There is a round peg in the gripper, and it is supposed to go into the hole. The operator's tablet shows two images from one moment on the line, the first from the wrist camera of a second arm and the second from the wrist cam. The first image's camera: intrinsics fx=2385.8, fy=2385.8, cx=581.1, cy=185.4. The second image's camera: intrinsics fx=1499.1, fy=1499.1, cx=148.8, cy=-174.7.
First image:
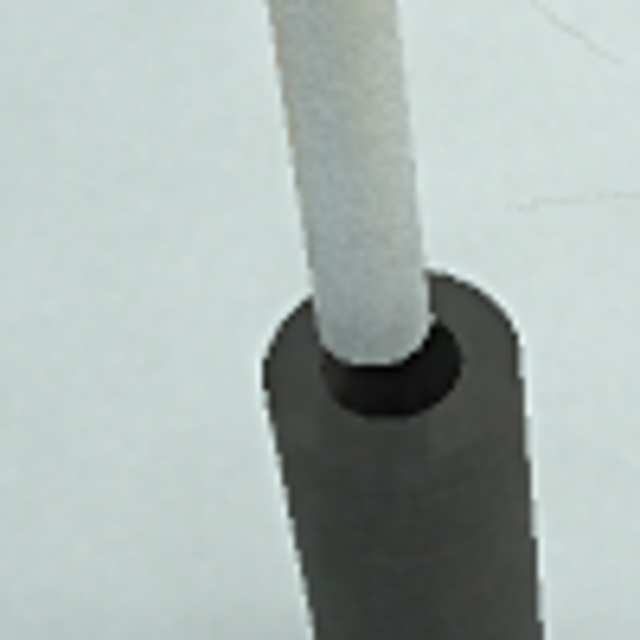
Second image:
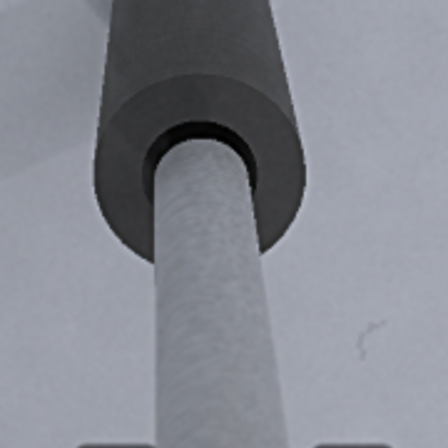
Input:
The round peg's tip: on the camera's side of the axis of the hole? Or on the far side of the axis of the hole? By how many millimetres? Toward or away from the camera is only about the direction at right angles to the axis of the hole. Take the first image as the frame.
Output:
far side, 1 mm
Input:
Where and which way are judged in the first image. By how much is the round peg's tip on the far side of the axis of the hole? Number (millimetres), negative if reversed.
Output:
+1
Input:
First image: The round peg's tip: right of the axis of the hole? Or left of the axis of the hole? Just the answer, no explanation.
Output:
left
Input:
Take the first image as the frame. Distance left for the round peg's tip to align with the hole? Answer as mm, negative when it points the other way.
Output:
-1
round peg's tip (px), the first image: [374, 322]
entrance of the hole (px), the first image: [391, 364]
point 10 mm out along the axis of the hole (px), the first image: [378, 265]
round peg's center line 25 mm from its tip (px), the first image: [338, 44]
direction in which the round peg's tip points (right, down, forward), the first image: [0.02, 0.69, 0.72]
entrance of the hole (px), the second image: [199, 175]
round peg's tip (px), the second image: [201, 183]
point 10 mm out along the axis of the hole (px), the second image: [202, 230]
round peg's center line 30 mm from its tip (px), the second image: [218, 395]
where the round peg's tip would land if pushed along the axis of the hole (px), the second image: [200, 163]
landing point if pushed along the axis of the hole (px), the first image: [379, 358]
